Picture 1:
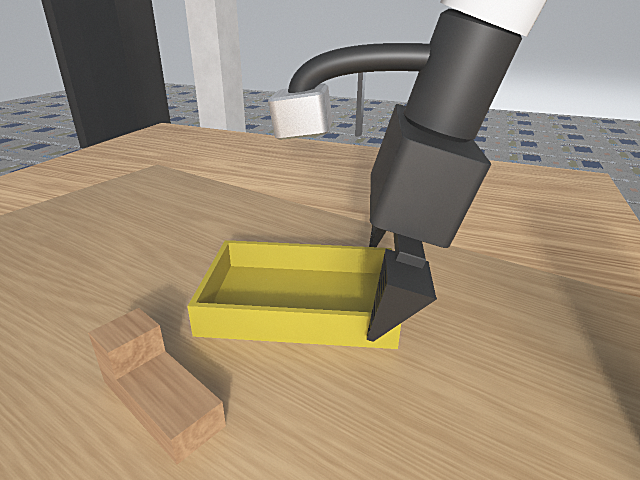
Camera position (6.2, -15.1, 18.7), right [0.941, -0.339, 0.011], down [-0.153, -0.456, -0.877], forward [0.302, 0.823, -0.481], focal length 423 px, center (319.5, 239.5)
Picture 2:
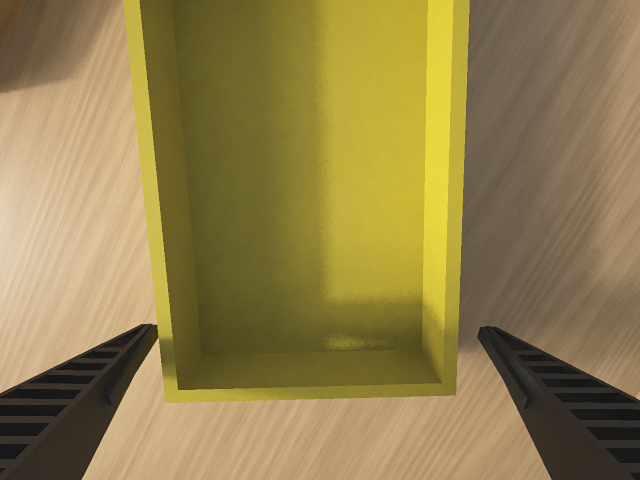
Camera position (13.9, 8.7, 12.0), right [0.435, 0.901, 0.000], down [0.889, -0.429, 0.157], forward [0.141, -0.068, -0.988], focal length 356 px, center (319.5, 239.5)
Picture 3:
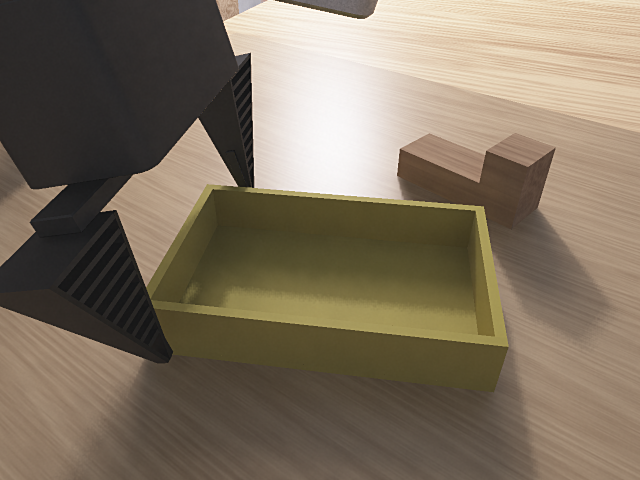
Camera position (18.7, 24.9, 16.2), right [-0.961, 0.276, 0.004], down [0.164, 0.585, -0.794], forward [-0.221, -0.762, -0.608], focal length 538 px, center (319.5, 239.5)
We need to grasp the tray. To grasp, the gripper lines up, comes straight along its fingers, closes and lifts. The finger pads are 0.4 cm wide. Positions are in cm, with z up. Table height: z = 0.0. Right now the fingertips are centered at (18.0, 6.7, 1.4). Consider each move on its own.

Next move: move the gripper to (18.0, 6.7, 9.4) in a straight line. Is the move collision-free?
Yes.

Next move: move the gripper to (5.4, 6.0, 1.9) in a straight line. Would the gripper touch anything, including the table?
Yes

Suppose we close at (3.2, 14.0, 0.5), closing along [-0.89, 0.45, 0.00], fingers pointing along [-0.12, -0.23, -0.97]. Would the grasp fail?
Yes

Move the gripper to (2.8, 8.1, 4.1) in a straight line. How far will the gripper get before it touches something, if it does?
About 3.3 cm

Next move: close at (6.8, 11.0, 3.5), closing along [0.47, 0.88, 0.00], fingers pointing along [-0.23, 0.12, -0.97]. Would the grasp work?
No

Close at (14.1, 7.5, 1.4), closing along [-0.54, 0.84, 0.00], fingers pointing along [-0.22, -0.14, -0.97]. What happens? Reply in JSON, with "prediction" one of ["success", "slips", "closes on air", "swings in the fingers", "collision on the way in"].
{"prediction": "collision on the way in"}

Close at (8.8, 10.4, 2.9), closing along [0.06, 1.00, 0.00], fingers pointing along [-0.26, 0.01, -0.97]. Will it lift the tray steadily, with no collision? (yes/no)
no

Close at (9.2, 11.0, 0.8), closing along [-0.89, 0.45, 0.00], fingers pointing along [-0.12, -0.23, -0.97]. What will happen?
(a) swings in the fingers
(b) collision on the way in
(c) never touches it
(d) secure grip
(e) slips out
d

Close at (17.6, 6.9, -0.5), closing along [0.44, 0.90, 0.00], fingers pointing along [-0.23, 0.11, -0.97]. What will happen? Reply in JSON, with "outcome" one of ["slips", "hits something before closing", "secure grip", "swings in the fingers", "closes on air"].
{"outcome": "hits something before closing"}
